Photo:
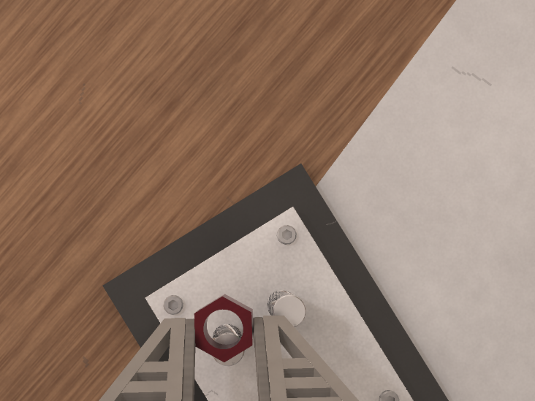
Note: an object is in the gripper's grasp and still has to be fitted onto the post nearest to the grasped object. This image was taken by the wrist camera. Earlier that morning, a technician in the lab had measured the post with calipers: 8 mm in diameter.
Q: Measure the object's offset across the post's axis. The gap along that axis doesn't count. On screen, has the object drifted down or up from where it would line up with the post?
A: Up

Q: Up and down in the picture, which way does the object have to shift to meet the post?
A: Down

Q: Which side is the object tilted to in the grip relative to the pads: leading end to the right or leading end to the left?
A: right

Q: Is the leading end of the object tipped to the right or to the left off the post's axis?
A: right

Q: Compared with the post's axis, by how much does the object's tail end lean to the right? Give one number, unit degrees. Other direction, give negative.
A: -5

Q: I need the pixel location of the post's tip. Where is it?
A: (227, 349)

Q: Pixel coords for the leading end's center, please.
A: (225, 325)

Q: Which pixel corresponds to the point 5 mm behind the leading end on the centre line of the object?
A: (223, 328)

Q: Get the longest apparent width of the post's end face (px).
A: 33

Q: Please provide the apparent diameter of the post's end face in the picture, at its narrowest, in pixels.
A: 33

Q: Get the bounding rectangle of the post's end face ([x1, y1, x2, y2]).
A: [211, 333, 244, 366]

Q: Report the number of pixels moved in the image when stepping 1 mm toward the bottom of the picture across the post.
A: 4.3

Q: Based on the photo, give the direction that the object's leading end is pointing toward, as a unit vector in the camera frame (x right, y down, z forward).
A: [0.08, 0.00, 1.00]

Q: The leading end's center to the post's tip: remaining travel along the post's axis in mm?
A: Unclear when looking along the axis: roughly 0 to 15 mm. A side view would help.

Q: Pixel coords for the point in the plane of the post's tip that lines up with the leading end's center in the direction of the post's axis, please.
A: (225, 325)

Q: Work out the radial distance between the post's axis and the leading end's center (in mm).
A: 5.7
